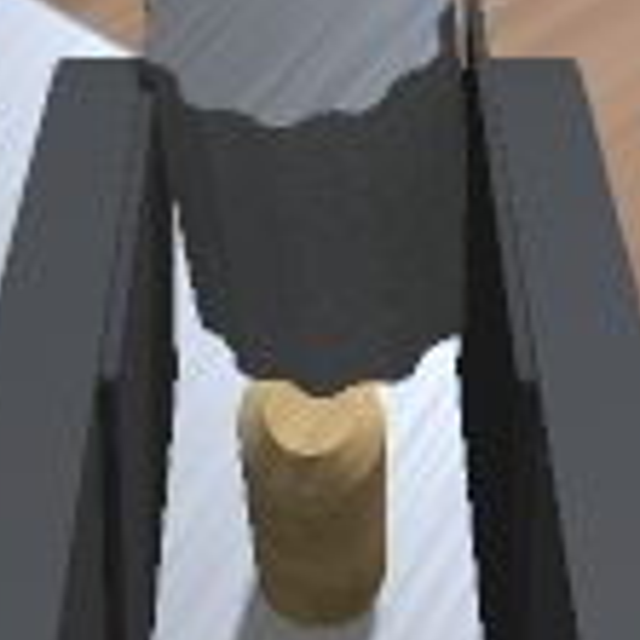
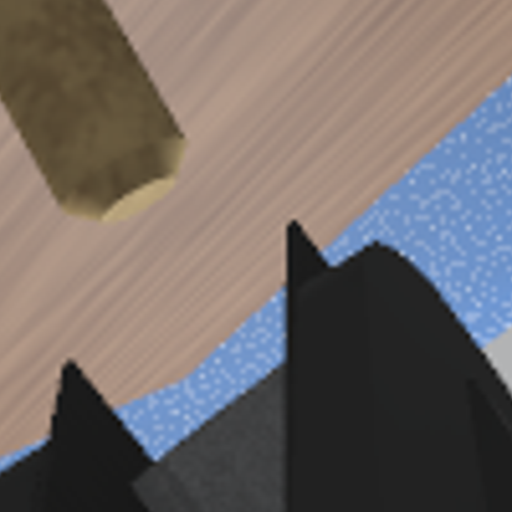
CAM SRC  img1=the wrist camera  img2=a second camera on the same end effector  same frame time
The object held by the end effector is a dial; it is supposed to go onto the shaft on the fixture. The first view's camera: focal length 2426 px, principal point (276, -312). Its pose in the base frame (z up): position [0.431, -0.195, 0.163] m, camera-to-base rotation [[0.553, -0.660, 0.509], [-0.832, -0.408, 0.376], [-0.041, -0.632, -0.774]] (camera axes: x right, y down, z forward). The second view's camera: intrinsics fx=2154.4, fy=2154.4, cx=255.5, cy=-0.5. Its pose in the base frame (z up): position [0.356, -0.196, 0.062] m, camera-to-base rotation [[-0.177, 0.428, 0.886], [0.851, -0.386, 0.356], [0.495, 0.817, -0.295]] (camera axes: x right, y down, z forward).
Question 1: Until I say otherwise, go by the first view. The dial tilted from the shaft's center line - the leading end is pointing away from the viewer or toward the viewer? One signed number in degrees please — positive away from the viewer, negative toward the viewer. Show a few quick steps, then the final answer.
Leading end at (335, 275)
20 mm back along its center line: (297, 14)
If it were straight, that would be at (325, 84)
The difference has a component of 76.6 px away from the viewer
At about 18.46 px/mm, that's 76.6 / 18.46 = 4.1 mm
Its tail end leans asin(4.1 / 20) = 12° that way, so its leading end points toward the viewer
Answer: -12

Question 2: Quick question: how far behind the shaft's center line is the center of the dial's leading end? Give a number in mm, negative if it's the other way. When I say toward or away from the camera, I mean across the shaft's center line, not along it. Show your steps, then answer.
The first view: leading end at (335, 275), shaft at (310, 411)
The second view: leading end at (233, 404), shaft at (138, 200)
Let g be the gap along the axis, d the offset away from the first view's camera, and s the offset to the right in the first view
s ≈ 1.8 mm
In the first view it looks 6.8 mm out along the axis: 0.39 g + 0.92 d - 0.02 s = 6.8
In the second view it looks 13.0 mm out along the axis: 0.97 g + 0.23 d + 0.08 s = 13.0
Solving: g = 12.8 mm, d = 2.0 mm
Answer: +2.0

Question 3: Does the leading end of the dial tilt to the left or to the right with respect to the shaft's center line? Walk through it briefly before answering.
Leading end at (335, 275)
20 mm back along its center line: (297, 14)
If it were straight, that would be at (325, 84)
The difference has a component of 24.2 px to the left
At about 21.25 px/mm, that's 24.2 / 21.25 = 1.1 mm
Its tail end leans asin(1.1 / 20) = 3° that way, so its leading end points to the right
Answer: right

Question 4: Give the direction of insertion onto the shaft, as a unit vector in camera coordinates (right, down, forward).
[0.04, 0.63, 0.77]

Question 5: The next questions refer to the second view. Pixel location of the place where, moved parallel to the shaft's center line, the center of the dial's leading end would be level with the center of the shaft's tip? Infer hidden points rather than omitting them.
(128, 218)

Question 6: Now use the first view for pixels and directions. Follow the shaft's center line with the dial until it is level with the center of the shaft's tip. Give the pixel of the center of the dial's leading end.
(340, 375)
